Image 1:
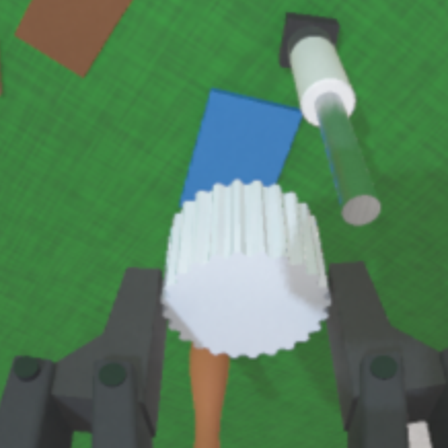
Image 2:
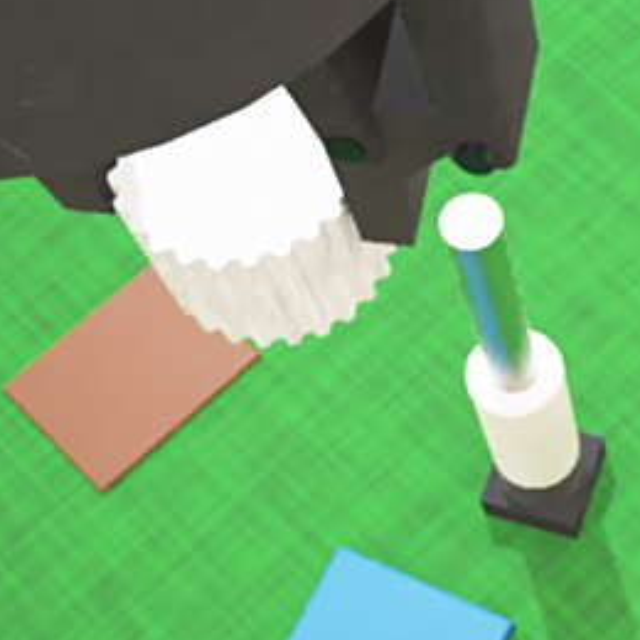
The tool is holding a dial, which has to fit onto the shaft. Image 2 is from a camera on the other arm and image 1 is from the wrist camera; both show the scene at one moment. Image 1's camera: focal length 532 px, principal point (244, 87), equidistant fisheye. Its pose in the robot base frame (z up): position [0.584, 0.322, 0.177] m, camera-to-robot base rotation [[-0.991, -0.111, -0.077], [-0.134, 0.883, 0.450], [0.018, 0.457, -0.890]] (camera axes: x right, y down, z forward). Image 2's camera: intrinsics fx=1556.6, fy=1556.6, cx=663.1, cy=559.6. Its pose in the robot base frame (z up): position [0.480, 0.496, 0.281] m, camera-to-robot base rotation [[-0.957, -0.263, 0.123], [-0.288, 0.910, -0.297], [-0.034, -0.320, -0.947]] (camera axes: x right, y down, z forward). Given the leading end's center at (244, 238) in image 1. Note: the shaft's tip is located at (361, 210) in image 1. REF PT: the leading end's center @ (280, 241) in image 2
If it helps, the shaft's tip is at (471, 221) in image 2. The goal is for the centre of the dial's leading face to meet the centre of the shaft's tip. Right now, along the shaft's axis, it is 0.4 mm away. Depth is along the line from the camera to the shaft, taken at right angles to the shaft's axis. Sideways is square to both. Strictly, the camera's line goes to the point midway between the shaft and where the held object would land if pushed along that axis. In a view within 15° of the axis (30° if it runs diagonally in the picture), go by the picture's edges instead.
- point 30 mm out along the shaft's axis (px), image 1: (391, 314)
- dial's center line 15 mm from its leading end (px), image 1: (245, 286)
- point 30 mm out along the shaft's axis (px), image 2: (434, 94)
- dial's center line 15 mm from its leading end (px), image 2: (250, 182)
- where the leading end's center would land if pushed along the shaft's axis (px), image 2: (281, 243)
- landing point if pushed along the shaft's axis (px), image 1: (244, 237)

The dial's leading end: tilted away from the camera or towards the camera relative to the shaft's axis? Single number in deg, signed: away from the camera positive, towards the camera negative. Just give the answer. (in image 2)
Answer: -1

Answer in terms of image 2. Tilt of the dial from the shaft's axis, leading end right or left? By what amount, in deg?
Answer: 0°

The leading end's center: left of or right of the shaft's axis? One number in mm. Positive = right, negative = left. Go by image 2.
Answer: -26.1

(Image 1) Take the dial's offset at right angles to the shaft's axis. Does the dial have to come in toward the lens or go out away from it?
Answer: in

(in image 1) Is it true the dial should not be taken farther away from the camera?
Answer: Yes
